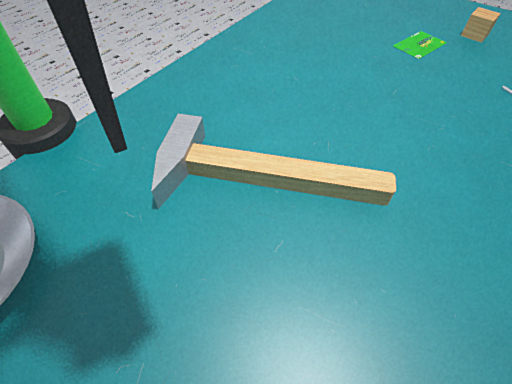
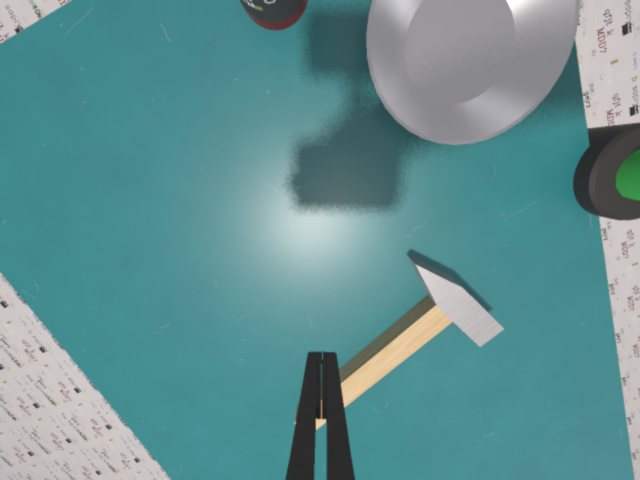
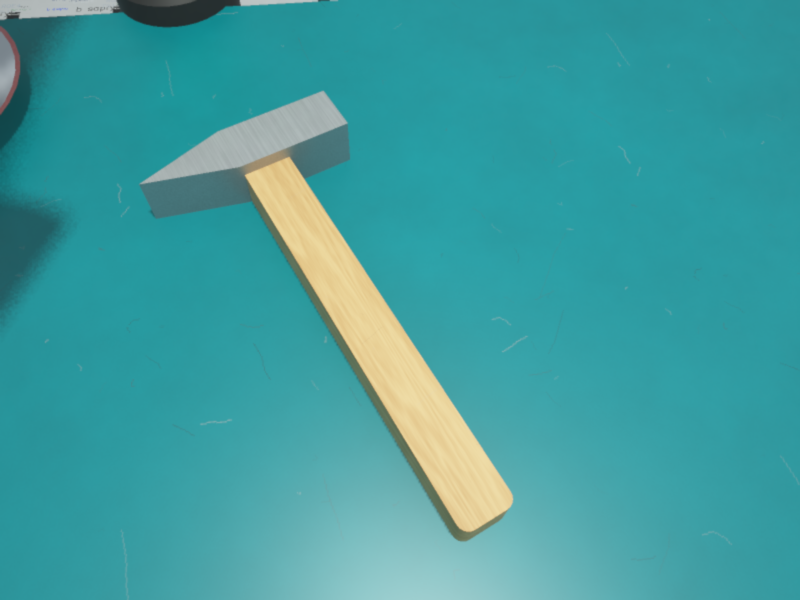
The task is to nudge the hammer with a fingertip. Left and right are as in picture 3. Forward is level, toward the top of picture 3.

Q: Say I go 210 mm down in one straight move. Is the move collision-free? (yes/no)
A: no
